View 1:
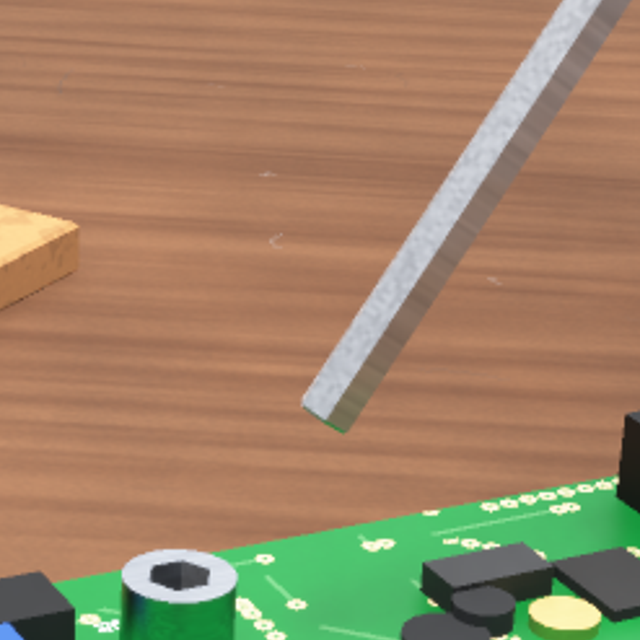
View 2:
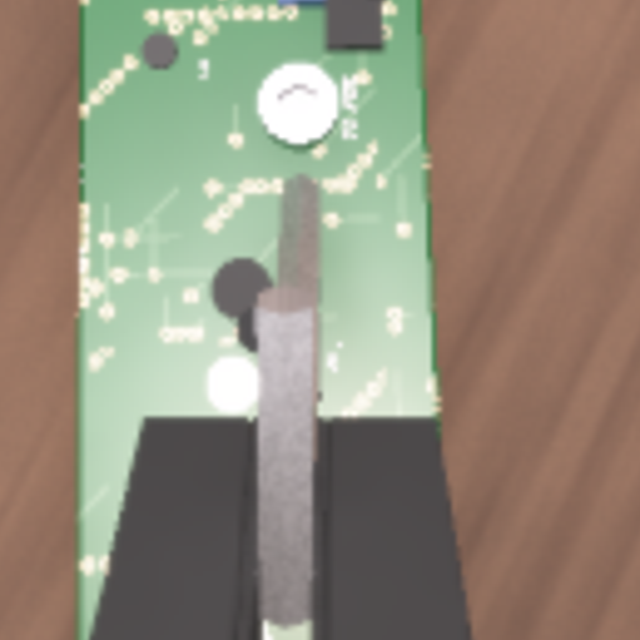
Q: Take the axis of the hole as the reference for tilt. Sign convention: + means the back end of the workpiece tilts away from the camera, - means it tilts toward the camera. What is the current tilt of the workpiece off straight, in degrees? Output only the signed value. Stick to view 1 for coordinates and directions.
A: +17.0
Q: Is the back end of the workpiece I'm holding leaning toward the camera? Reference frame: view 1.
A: No.
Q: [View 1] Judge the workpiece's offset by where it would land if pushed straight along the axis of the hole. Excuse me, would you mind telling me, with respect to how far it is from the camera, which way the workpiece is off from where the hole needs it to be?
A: Too far from the camera
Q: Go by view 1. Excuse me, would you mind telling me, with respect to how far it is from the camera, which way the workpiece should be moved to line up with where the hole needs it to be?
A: Nearer the camera
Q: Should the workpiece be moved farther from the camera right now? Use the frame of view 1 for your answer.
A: No
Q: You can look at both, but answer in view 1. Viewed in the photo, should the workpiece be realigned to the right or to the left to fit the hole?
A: Left
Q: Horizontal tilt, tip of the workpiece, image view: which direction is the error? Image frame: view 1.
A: Left
